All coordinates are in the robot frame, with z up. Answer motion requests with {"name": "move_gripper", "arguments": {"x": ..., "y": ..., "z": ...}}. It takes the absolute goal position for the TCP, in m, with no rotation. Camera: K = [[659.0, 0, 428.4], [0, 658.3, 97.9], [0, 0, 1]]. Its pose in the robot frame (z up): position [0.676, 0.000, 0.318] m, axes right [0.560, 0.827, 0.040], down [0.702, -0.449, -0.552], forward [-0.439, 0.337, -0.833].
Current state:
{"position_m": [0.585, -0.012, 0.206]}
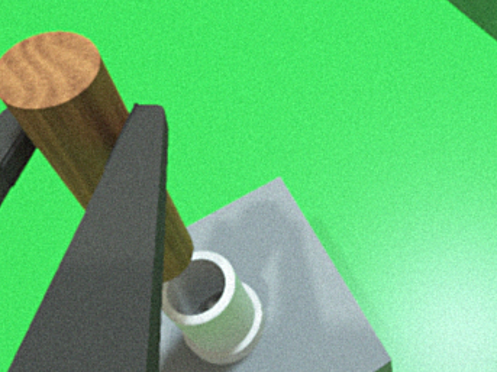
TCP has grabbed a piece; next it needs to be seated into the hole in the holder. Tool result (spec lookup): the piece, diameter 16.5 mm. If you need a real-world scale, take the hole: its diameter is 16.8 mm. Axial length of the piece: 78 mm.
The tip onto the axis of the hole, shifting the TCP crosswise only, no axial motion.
{"name": "move_gripper", "arguments": {"x": 0.588, "y": -0.010, "z": 0.206}}
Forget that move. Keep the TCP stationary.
{"name": "move_gripper", "arguments": {"x": 0.585, "y": -0.012, "z": 0.206}}
